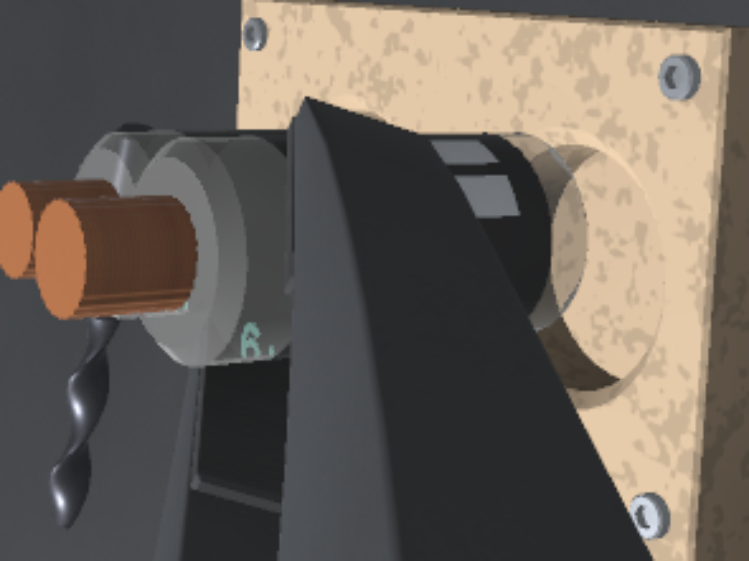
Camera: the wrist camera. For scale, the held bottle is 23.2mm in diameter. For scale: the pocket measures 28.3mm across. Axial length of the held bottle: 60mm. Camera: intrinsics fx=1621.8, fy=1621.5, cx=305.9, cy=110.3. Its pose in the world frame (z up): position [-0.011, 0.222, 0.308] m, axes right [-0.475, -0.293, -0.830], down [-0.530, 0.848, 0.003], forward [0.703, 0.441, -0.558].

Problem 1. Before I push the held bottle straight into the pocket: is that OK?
No. Move the held bottle 4 mm toward the bottom of the picture and 4 mm to the near side. Then push it straight in.

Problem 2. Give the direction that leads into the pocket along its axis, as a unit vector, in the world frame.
[0.00, 0.00, -1.00]

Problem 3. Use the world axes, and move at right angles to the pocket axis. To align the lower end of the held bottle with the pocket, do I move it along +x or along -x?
-x

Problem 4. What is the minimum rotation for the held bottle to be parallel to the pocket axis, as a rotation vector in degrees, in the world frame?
[0, 0, 0]

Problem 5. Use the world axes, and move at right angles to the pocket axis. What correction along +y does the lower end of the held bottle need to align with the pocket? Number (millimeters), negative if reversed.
+1

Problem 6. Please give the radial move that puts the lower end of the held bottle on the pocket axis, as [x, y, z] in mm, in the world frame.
[-6.2, 0.7, 0.0]

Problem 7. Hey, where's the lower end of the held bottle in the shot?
[530, 231]

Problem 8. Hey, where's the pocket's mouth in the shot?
[560, 267]

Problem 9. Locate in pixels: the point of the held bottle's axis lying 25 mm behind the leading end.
[356, 241]

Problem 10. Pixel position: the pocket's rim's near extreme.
[650, 262]

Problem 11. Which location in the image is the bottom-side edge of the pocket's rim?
[570, 392]

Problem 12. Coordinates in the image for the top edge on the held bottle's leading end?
[524, 149]

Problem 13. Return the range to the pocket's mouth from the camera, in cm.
18.8 cm

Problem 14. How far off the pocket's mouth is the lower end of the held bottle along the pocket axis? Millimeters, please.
0 mm

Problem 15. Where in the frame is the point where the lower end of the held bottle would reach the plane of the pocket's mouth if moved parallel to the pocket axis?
[531, 231]
